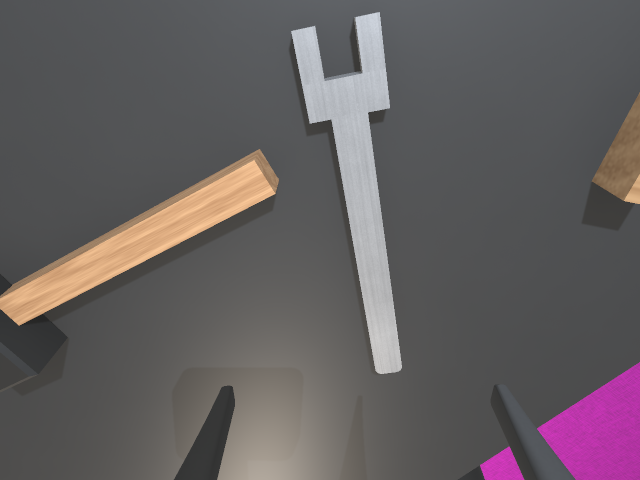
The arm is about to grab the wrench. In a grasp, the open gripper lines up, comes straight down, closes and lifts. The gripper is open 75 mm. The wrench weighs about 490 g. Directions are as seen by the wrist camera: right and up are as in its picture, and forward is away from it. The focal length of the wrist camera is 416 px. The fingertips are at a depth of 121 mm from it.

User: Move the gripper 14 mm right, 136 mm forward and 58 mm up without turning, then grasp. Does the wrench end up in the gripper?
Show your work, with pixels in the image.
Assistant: Open fingertips: (302, 219) and (424, 218)
Their height above the table: 7 mm
Way in: clear.
The fingers overlap it by 5 mm from their tips.
Width at the pads: 21 mm
Once gripped, the pads press on it about 10° from head-on.
Weight: about 490 g
Center of mass: (364, 215), 2 mm horizontally from the middle of where it's gripped
The pads can hold that.
Answer: Yes
